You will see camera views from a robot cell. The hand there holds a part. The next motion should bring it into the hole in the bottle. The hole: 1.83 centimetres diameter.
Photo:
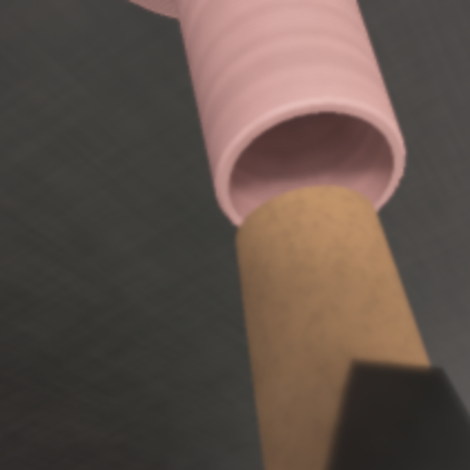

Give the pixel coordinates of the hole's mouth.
(312, 181)
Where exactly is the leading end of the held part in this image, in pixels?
(306, 231)
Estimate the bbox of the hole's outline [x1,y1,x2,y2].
[228, 111, 394, 237]
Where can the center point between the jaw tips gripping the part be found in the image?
(361, 464)
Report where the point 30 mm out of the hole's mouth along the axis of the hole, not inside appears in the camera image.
(379, 427)
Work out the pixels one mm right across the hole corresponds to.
9.3
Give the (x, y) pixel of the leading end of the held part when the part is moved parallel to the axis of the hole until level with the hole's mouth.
(289, 165)
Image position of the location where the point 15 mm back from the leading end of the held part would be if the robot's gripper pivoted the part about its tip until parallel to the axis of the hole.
(339, 359)
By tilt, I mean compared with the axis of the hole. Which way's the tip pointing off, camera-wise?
Toward the camera.
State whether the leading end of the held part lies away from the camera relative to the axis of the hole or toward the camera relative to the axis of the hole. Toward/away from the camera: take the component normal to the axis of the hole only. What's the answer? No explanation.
toward
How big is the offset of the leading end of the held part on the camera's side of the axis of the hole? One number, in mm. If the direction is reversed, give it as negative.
3
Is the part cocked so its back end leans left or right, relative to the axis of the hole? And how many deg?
left, 1°
